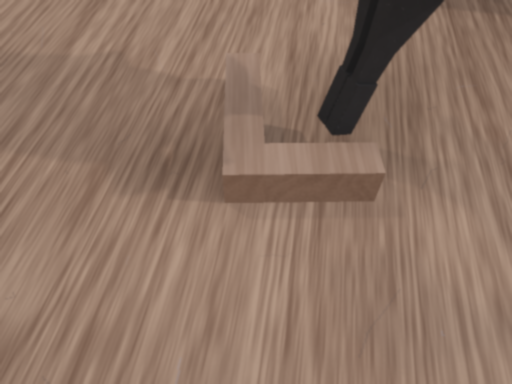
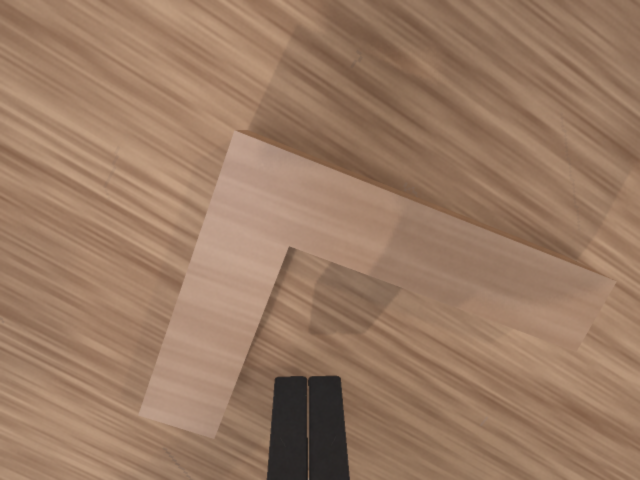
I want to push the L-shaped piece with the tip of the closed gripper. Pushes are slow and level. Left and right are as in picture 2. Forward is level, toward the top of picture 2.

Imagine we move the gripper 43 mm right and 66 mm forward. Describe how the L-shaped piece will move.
It slides, and turns counterclockwise by about 25° (seen from above).

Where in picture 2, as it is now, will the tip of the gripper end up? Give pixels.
[492, 137]

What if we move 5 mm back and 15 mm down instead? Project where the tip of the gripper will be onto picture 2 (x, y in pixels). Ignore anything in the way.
[307, 379]
